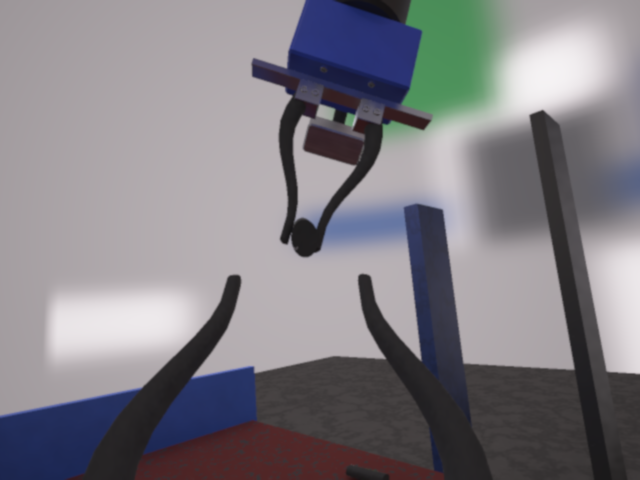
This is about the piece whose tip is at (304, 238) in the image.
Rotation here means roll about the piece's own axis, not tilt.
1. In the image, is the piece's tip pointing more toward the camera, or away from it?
toward
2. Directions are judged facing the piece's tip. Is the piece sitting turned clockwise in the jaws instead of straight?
no
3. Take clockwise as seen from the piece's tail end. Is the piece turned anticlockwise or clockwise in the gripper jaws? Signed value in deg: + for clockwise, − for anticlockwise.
20
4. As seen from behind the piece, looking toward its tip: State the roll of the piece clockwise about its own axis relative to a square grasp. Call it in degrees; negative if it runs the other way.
20
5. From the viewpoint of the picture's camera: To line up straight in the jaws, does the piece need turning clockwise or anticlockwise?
clockwise
